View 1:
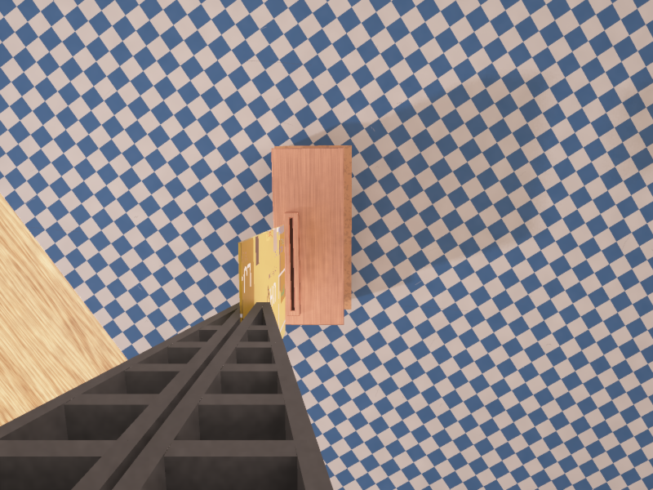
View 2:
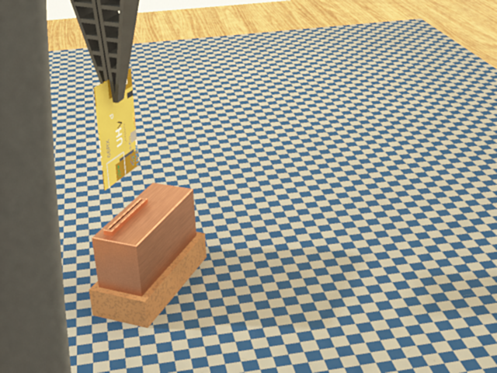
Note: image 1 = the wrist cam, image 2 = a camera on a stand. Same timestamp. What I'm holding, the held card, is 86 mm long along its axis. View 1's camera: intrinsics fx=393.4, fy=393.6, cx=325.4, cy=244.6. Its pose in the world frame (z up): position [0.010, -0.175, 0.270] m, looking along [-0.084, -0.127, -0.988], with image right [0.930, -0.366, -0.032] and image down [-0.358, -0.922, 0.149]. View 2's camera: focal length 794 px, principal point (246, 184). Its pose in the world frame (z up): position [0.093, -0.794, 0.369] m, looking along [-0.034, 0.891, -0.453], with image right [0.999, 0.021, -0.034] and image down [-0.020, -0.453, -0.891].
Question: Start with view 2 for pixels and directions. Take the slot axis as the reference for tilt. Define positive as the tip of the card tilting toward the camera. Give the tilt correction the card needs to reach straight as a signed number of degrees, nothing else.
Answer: -2
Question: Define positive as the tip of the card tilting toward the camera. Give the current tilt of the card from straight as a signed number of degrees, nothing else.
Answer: 2
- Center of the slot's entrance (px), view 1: (291, 265)
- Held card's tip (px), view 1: (284, 279)
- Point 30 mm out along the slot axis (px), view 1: (284, 277)
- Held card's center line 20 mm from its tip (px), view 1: (277, 287)
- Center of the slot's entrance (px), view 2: (126, 213)
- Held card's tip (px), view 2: (122, 177)
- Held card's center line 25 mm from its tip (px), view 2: (119, 149)
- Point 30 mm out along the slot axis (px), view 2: (122, 181)
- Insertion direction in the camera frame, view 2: [0.03, 0.89, 0.45]
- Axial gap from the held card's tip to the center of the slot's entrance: 33.7 mm
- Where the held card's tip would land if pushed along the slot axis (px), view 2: (126, 213)
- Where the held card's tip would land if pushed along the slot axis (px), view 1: (292, 265)
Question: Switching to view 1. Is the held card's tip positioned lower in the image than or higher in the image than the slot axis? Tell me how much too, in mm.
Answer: 0.0 mm
